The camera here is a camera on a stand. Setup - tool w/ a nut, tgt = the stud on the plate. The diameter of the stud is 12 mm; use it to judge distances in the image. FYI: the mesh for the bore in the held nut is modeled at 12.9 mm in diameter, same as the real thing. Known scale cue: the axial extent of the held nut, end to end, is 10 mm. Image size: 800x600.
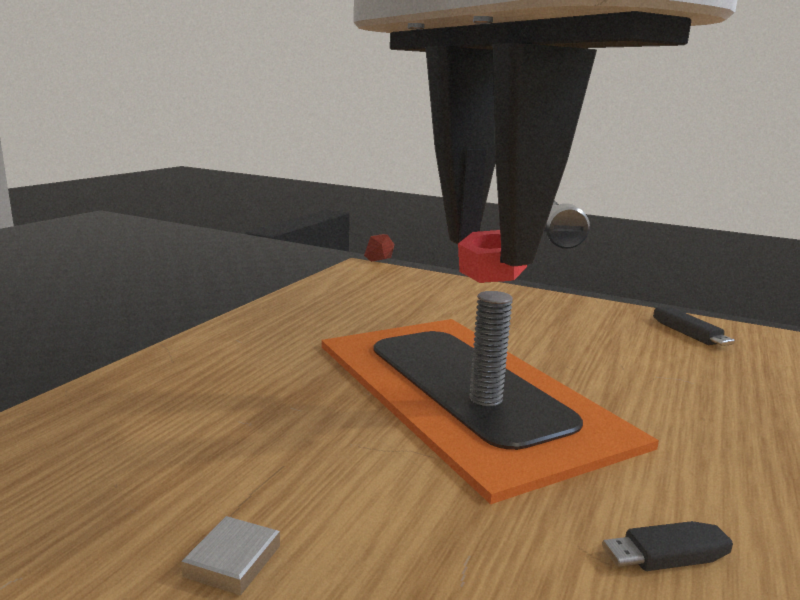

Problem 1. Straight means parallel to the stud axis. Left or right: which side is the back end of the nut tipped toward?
Left
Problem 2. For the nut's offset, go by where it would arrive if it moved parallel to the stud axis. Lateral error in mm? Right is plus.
-1.4 mm
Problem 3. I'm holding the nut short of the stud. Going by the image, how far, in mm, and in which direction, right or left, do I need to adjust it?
1.4 mm, right
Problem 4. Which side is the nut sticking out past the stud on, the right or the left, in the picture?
left
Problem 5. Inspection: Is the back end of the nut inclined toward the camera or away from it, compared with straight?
The back end is inclined 9° toward the camera.
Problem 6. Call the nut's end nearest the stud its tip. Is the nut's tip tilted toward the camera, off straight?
No.
